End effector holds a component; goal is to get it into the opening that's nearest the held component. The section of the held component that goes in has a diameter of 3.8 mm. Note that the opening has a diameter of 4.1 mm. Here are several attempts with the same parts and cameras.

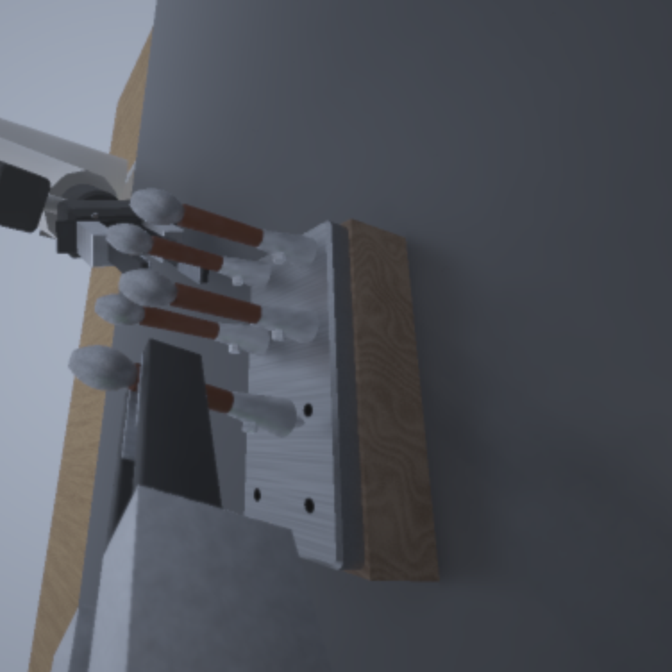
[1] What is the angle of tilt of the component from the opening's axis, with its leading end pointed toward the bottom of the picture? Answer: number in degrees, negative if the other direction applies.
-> 5

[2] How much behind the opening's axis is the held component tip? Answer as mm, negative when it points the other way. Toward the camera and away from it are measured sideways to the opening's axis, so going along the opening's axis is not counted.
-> -3.7

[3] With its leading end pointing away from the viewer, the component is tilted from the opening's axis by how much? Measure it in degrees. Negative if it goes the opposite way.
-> 3

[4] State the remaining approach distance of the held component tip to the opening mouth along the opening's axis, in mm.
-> 4.8 mm

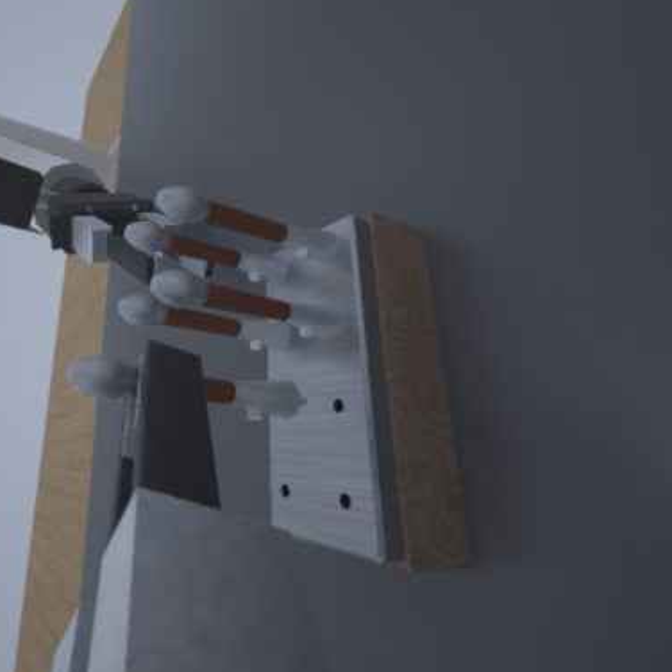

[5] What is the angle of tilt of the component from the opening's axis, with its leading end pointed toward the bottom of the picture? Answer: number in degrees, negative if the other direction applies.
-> 0

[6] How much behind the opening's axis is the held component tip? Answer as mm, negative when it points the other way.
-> 0.1

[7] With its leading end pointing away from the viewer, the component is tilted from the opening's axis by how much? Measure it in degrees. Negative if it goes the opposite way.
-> 0

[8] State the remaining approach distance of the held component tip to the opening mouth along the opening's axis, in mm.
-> 13.0 mm

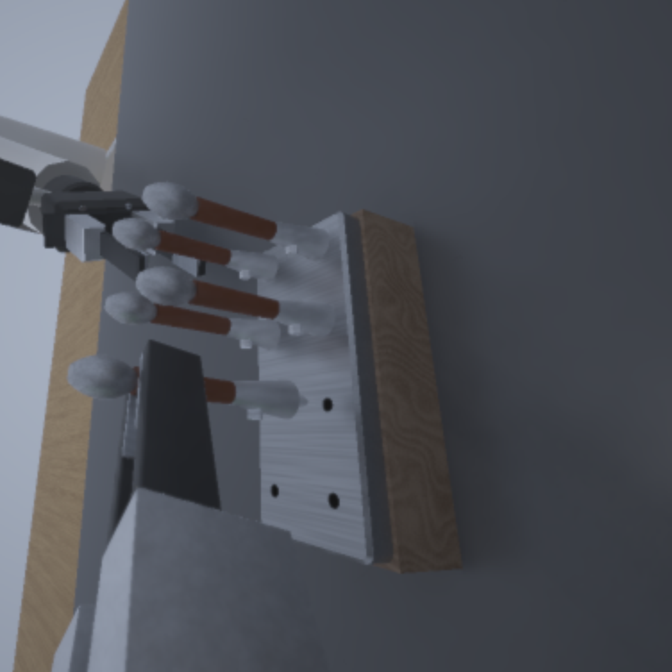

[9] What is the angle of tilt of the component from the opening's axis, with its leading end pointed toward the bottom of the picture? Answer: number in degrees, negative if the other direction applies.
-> 0

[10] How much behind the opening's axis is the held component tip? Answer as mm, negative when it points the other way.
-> 0.1

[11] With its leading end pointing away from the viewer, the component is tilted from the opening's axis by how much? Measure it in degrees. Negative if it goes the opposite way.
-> 0

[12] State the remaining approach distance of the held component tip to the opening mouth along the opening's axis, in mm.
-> 8.5 mm

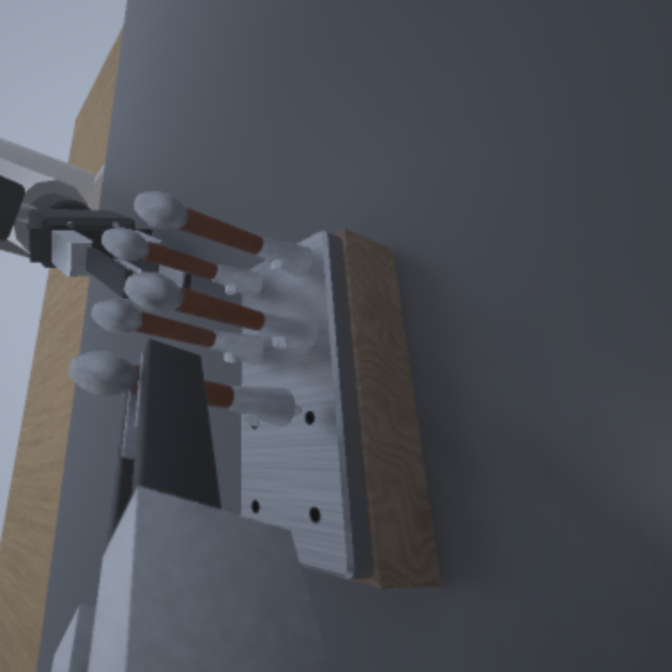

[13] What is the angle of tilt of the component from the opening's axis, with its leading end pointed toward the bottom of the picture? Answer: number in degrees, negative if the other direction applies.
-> 0

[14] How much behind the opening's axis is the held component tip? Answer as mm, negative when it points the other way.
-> -1.1

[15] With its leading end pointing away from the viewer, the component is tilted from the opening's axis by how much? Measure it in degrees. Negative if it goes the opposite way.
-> 0

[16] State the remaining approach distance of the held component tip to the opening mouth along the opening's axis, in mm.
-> 5.2 mm

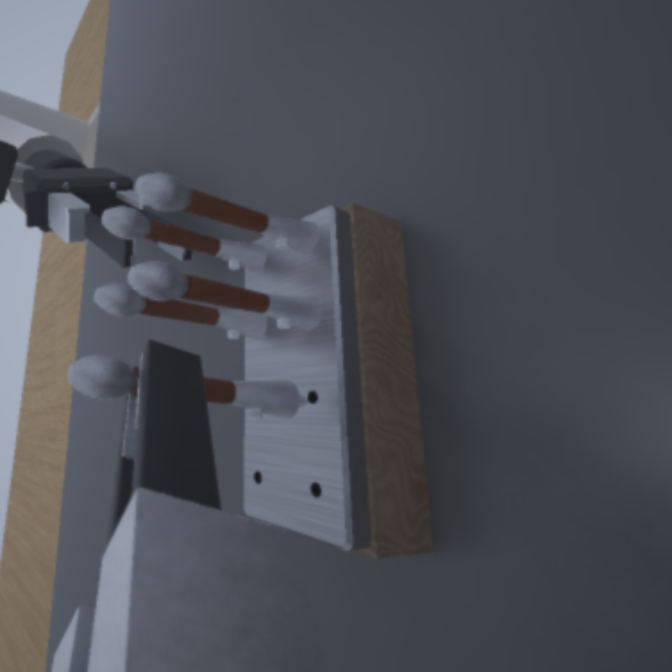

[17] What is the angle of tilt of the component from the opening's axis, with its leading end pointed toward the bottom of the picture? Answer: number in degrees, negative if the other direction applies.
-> 1

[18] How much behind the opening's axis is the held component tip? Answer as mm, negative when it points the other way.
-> -3.6

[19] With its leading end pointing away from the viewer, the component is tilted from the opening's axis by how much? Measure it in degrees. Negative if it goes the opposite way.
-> -3

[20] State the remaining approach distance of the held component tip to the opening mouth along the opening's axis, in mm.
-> 6.5 mm

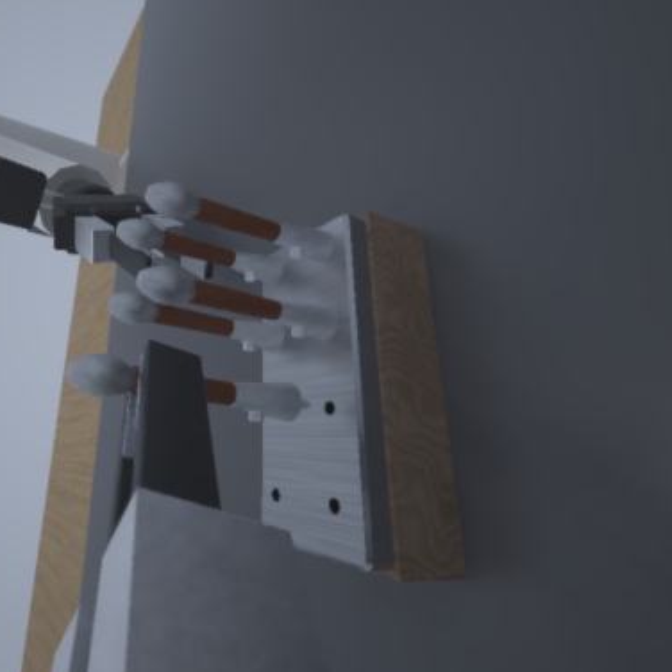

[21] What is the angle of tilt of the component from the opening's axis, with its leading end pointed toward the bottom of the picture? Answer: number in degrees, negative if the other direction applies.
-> 0

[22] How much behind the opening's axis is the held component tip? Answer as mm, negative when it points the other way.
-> 0.0

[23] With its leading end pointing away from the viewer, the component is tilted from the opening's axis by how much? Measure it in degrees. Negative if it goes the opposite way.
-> 0

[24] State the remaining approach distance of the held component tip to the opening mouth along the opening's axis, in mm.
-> 8.1 mm

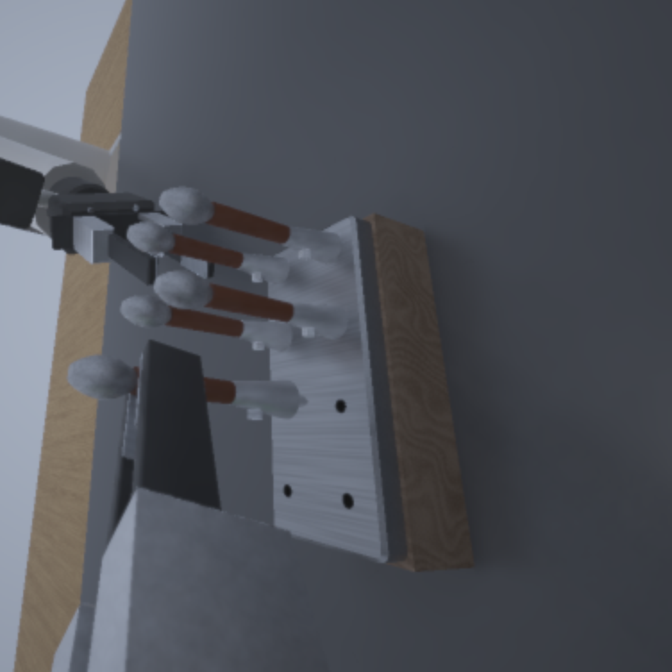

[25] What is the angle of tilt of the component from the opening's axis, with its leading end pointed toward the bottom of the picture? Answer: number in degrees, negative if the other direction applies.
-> 0

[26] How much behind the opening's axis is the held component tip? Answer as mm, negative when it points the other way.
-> 0.0

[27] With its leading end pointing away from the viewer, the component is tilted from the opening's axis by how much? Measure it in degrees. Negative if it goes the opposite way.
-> 0

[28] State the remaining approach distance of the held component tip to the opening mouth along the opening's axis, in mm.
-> 14.1 mm

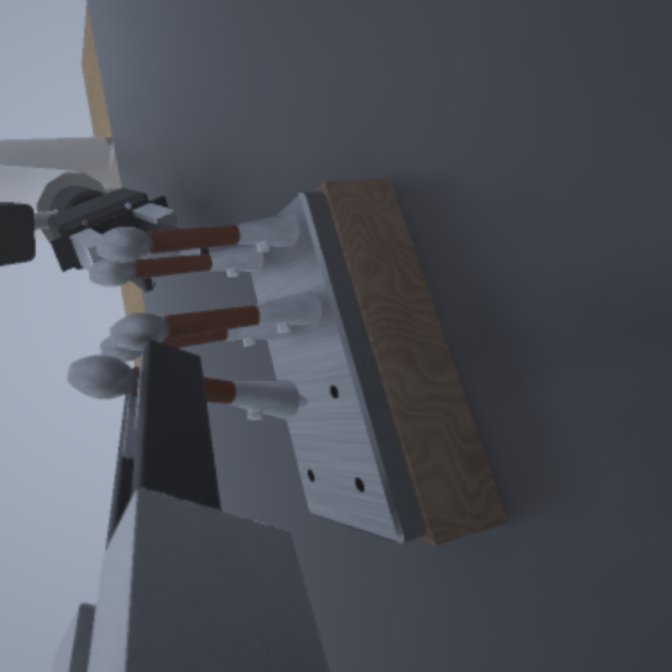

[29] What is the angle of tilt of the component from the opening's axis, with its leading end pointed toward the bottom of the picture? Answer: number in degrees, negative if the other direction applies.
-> 14

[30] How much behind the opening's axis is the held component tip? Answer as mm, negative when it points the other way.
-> 0.0

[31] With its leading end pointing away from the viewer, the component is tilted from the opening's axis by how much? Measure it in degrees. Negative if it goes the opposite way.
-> 13

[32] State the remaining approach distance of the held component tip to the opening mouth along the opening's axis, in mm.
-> 10.4 mm
